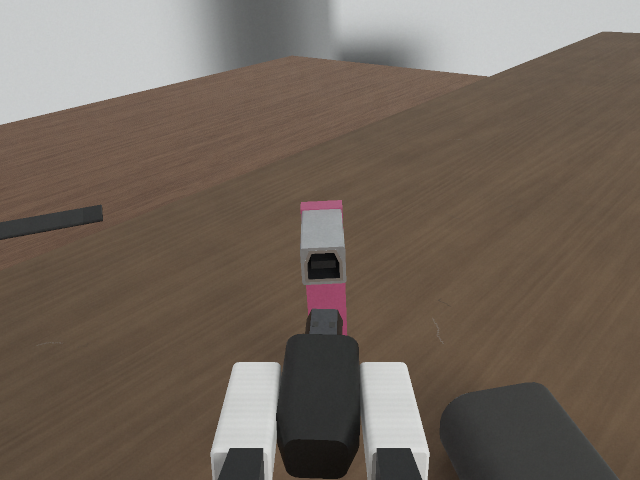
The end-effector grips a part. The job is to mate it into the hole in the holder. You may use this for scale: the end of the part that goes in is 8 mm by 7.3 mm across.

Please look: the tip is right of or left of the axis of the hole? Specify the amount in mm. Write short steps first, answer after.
Tip at (324,321), hole at (323,266)
Gap along the axis ≈ 24.8 mm
Pushed straight in, it lands at (323,265)
Its miss has a component of 0.1 px left
Scale that way ≈ 3.85 px/mm
Offset = 0.1 / 3.85 = 0.0 mm
Answer: 0.0 mm

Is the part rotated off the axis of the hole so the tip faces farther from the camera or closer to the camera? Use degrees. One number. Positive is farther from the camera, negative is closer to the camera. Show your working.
If it were straight, the part would be seen about 35° from end-on
It's seen about 37° from end-on
Its tail end leans 37 - 35 = 2° farther from the camera, so its tip points closer to the camera
Answer: -2

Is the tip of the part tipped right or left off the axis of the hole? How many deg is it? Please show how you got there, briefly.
Tip at (324,321)
30 mm back along its center line: (318,426)
If it were straight, that would be at (327,421)
The difference has a component of 8.9 px left
At about 5.69 px/mm, that's 8.9 / 5.69 = 1.6 mm
Its tail end leans asin(1.6 / 30) = 3° that way, so its tip points right
Answer: Right, 3°

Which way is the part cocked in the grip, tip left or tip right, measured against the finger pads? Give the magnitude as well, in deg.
Right, 3°
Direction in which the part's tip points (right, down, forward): [0.04, -0.49, 0.87]
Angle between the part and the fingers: 10°
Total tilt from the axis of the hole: 4°
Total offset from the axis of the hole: 0.1 mm
